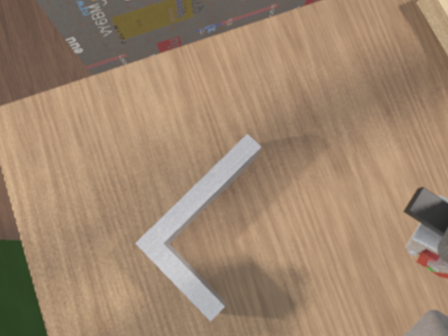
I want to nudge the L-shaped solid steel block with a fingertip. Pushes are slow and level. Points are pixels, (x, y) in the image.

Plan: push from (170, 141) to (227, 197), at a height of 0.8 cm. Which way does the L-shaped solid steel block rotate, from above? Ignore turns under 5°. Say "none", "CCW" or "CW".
CW
